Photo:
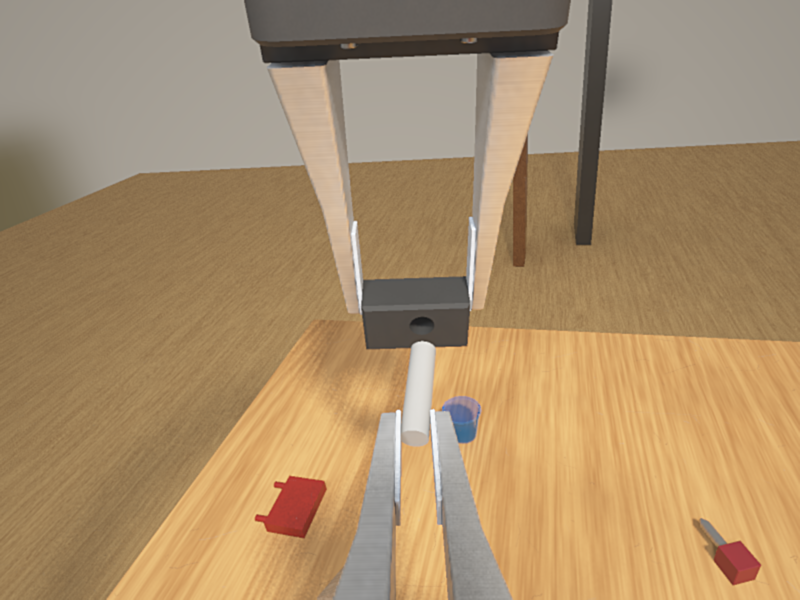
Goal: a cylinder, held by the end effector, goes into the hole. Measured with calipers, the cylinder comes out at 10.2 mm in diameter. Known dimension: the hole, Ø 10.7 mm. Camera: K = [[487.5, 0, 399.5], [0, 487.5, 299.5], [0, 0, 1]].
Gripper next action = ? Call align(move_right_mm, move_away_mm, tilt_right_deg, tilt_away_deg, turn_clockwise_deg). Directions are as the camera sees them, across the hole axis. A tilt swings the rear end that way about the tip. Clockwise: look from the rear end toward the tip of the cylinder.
align(-0.1, -1.8, 7, -1, 0)
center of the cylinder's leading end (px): [423, 350]
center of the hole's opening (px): [422, 325]
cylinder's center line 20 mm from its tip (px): [419, 390]
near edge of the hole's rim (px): [421, 316]
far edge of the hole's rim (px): [422, 334]
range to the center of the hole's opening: 20.7 cm
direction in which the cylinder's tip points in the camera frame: [0.11, -0.67, 0.73]
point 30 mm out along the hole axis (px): [425, 381]
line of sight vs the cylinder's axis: 49 degrees
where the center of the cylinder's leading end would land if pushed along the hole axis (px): [422, 328]
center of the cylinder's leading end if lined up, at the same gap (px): [423, 347]
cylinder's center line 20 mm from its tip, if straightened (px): [425, 389]
